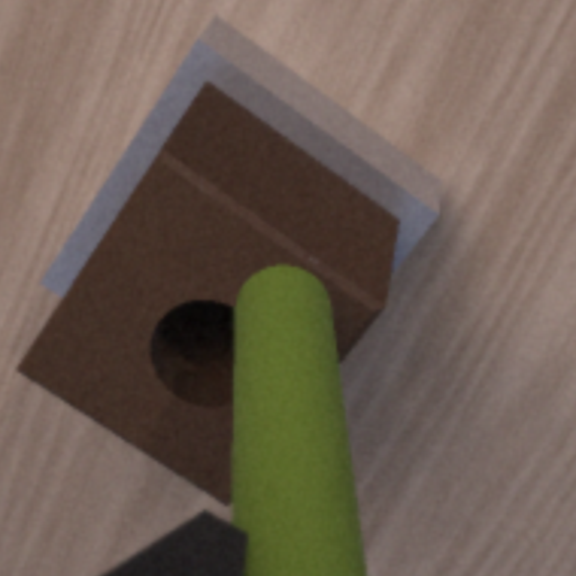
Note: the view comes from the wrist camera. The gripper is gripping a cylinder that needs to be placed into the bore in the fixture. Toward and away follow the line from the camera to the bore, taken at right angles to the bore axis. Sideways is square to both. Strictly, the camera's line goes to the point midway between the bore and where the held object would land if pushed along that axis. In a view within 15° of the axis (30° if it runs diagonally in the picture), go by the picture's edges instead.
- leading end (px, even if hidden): (283, 309)
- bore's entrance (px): (208, 354)
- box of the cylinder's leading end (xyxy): [240, 268, 325, 349]
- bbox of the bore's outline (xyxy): [150, 299, 266, 407]
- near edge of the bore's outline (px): (226, 303)
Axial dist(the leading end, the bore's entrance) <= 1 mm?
no
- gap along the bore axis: 7.5 mm
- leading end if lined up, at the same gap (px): (195, 384)
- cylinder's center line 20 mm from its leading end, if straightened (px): (255, 398)
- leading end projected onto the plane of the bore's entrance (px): (292, 281)
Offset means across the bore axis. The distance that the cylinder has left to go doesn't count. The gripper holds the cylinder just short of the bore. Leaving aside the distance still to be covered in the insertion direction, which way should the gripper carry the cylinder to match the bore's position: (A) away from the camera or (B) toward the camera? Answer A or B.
A
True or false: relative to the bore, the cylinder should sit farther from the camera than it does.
True
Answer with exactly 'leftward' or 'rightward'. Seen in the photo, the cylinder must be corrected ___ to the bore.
leftward
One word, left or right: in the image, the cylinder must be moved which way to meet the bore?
left
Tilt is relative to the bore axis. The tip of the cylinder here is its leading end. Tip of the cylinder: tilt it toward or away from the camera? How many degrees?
Toward, 4°
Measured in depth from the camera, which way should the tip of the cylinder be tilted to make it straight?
Toward the camera
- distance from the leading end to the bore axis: 12.3 mm
